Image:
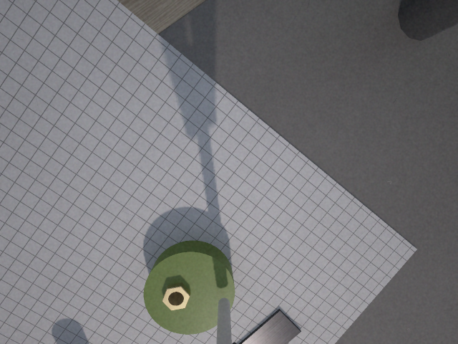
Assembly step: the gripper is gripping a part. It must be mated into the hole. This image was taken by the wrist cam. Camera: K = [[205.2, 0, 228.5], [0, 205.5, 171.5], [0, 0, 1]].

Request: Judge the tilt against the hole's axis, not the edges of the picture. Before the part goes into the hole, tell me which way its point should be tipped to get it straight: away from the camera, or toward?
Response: Toward
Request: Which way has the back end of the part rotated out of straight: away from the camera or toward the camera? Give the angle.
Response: Toward the camera, 8°
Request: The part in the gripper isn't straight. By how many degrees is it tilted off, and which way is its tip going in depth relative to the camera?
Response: 8°, tip away from the camera
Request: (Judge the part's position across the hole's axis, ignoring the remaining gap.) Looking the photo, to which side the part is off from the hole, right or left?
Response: Right
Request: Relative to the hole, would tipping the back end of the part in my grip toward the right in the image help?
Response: Yes
